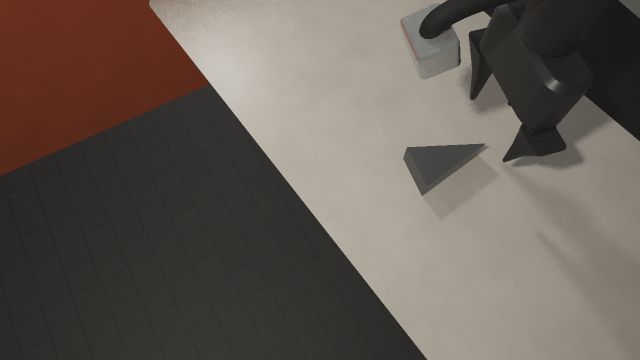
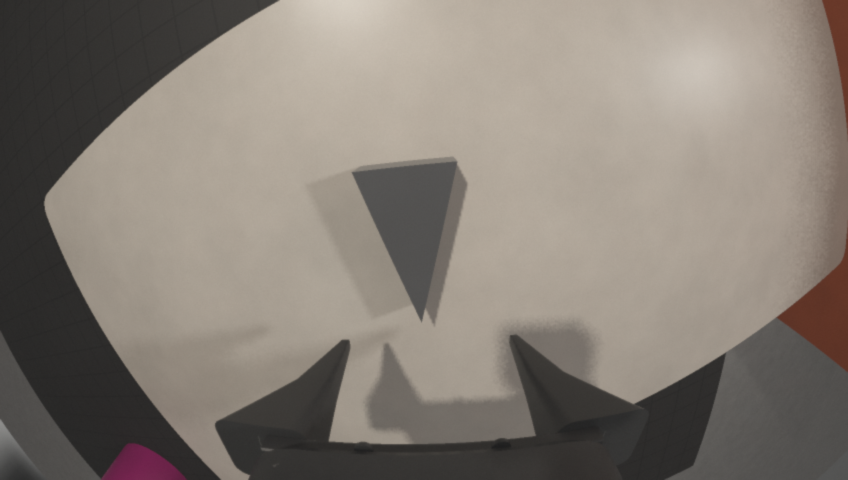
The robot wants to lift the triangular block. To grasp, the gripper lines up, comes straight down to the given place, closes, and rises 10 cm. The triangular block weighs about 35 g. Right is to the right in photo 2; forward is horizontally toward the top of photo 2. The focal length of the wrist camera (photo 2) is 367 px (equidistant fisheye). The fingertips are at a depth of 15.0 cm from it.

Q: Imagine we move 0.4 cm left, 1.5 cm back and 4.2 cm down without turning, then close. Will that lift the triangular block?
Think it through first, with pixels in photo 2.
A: Open fingertips: (358, 322) and (482, 319)
Their height above the table: 0.4 cm
Way in: clear.
Between the pads: nothing. They close 0.8 cm to the side of it.
Answer: No.

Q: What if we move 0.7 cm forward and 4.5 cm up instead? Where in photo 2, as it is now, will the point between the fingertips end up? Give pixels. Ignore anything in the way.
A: (432, 402)

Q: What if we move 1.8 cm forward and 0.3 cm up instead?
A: (430, 310)

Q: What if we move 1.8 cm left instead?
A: (388, 342)

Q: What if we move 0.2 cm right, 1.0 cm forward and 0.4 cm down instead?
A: (435, 317)
